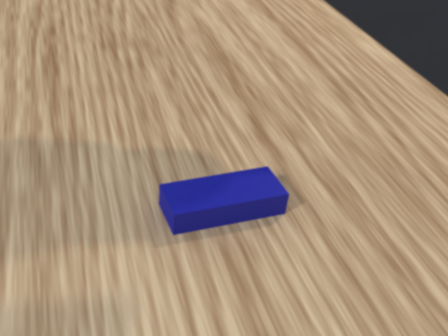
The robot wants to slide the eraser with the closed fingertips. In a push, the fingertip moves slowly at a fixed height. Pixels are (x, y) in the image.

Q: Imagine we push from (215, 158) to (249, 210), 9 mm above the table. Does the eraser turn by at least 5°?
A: Yes.

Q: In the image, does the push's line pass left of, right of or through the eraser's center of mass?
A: Right of it

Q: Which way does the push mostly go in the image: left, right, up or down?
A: down
